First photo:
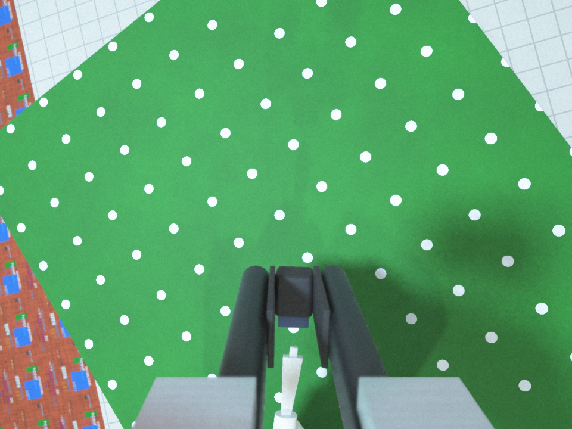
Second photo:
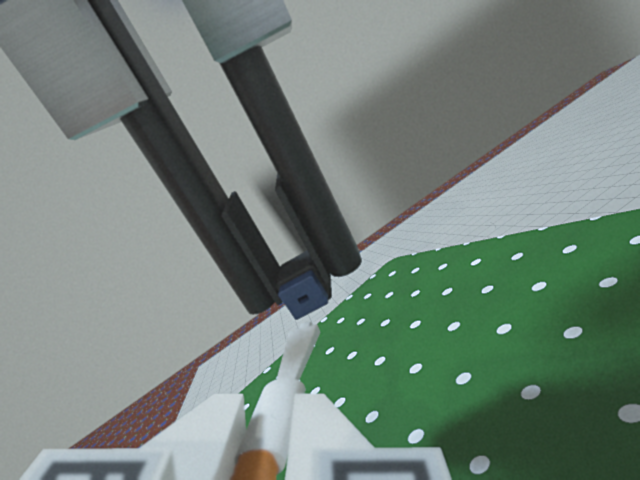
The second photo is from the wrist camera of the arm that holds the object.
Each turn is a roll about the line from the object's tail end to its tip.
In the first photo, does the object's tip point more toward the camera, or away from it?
toward
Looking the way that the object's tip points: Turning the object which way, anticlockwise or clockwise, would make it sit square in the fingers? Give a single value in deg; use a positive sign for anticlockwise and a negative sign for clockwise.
-20
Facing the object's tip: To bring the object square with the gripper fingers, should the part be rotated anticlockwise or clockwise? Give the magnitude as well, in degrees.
anticlockwise, 20°
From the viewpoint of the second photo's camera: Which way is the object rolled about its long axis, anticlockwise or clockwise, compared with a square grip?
anticlockwise
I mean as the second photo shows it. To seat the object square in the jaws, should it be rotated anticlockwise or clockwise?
clockwise
